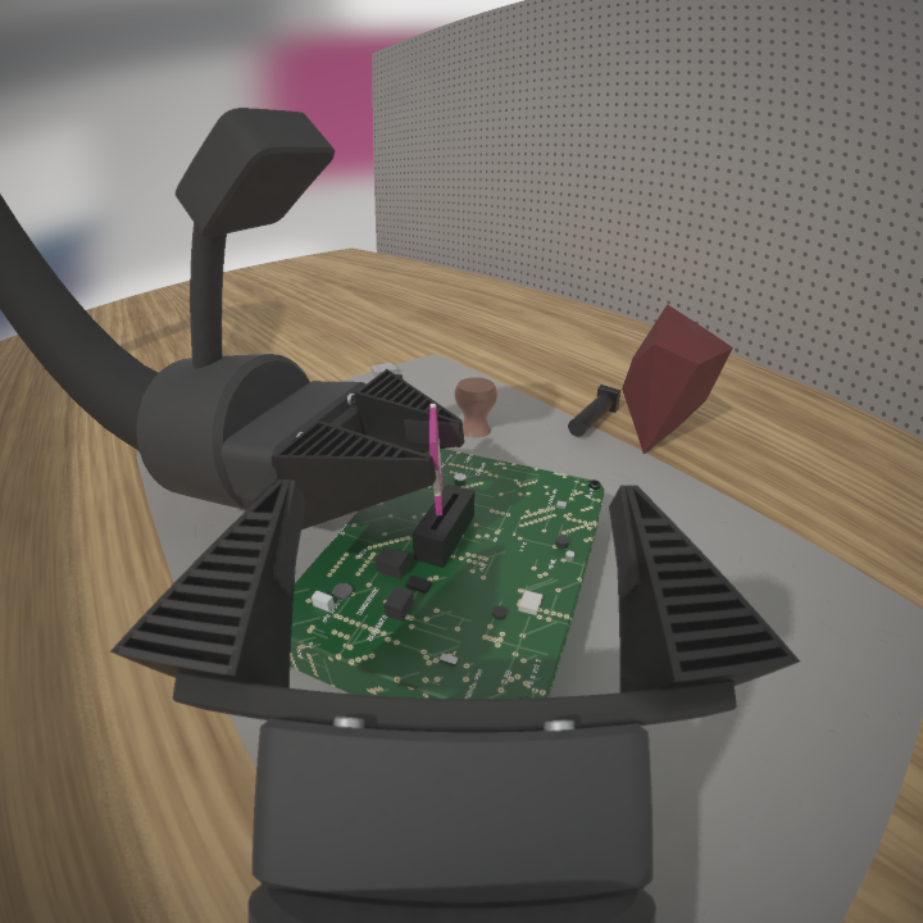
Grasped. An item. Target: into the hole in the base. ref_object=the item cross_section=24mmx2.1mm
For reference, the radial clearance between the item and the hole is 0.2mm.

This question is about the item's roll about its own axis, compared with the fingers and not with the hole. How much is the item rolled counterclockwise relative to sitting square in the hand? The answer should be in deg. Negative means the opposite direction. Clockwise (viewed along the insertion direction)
23
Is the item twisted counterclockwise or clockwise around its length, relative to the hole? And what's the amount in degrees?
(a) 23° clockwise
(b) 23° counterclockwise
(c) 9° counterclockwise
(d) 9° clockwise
b
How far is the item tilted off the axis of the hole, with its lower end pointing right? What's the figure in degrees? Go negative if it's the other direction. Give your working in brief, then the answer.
Lower end at [439, 493]
30 mm back along its center line: [433, 426]
If it were straight, that would be at [437, 422]
The difference has a component of 4.4 px left
At about 2.93 px/mm, that's 4.4 / 2.93 = 1.5 mm
Its tail end leans asin(1.5 / 30) = 3° that way, so its lower end points right
So: 3
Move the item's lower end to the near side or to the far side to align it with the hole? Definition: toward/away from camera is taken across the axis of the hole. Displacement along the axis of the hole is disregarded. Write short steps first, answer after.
Lower end at [439, 493], hole at [445, 510]
Gap along the axis ≈ 12.1 mm
Pushed straight in, it lands at [439, 518]
Its miss has a component of 7.6 px to the near side
Scale that way ≈ 1.59 px/mm
Offset = 7.6 / 1.59 = 4.8 mm
So: far side
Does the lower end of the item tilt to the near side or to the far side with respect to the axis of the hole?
far side
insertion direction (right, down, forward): [-0.01, 0.84, 0.54]
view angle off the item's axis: 49°
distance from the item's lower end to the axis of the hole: 5.2 mm
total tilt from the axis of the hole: 5°
